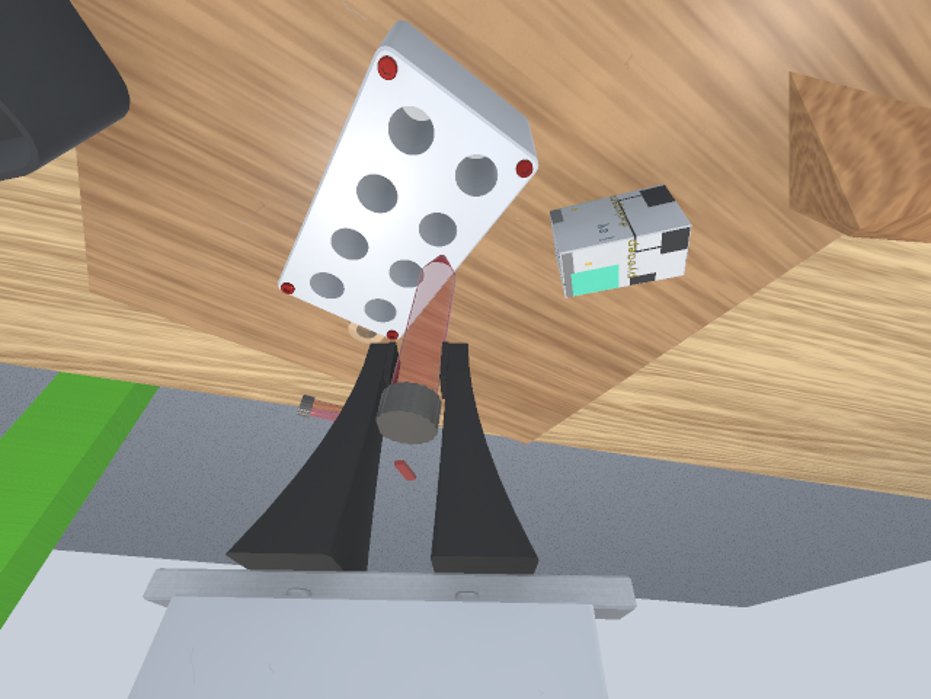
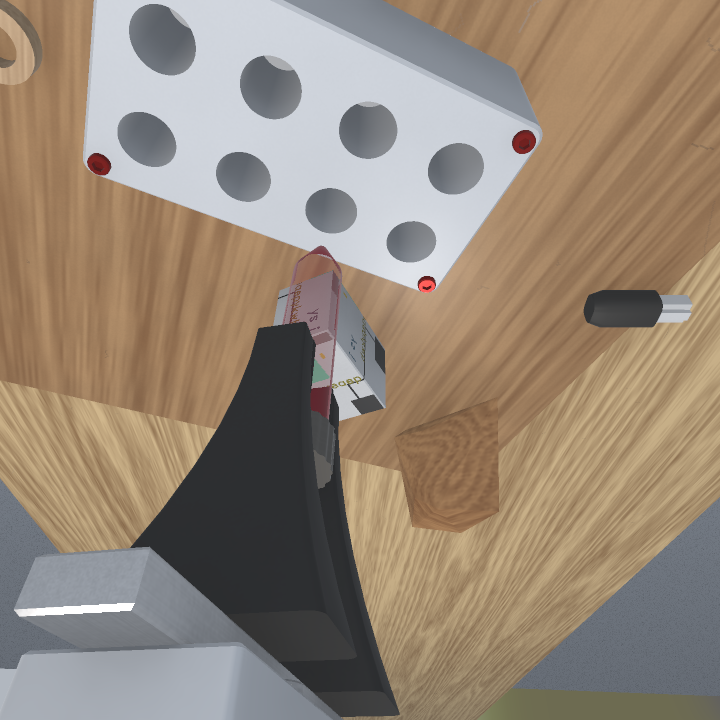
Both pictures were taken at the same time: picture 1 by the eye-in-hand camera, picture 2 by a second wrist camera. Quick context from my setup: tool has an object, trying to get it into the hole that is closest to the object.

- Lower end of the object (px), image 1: x=442, y=258
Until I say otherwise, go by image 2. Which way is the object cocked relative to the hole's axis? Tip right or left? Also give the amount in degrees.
Right, 1°
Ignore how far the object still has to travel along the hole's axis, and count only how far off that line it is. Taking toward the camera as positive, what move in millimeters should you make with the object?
3.6 mm
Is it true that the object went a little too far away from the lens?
Yes
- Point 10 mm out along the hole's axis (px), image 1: x=436, y=242
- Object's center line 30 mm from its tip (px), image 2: x=312, y=309
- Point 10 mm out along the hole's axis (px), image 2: x=329, y=228
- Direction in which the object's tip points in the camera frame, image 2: [0.03, -0.69, 0.72]
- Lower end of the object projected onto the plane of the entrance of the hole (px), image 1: x=444, y=235
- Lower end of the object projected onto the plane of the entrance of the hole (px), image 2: x=324, y=219
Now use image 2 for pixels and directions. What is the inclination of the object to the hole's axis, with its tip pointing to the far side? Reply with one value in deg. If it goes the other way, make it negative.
+4
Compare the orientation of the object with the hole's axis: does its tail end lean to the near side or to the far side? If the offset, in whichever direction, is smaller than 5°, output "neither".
neither
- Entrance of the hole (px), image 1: x=437, y=230
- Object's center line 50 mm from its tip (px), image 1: x=424, y=342
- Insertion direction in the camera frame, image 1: [0.02, -0.74, 0.68]
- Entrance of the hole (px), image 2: x=331, y=211
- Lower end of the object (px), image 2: x=321, y=250
